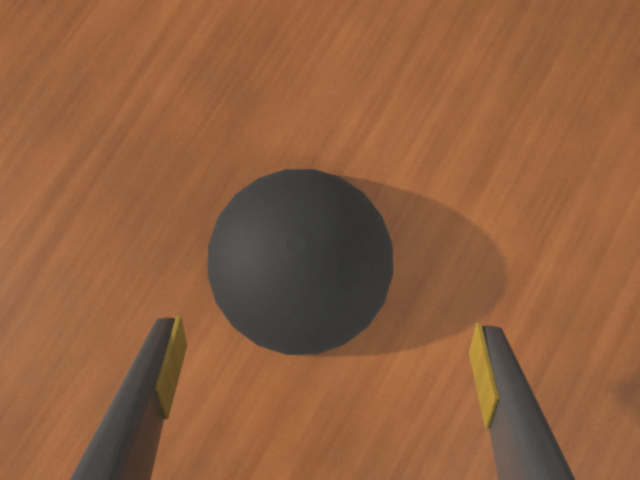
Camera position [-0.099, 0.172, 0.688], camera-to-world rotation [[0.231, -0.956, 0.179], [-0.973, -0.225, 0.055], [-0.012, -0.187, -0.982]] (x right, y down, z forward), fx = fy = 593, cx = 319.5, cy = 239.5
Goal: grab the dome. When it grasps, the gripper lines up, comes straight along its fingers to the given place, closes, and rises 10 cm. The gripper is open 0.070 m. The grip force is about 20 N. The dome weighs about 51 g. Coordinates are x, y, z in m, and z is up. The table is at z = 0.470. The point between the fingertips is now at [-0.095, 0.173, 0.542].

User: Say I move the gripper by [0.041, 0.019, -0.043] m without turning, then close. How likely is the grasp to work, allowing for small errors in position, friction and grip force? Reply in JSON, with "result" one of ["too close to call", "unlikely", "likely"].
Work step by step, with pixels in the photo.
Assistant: Open fingertips: [193, 198] and [405, 203]
Their height above the table: 0.029 m
Way in: clear.
The fingers overlap it by 0.015 m from their tips.
They meet a corner or a slope.
That's too steep for friction to hold.
Answer: {"result": "unlikely"}

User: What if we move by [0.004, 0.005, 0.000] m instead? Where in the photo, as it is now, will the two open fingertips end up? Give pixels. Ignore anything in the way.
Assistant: [170, 308] and [456, 315]

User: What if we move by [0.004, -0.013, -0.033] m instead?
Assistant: [254, 332] and [489, 338]

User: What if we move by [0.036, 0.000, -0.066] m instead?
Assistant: [254, 241] and [446, 245]
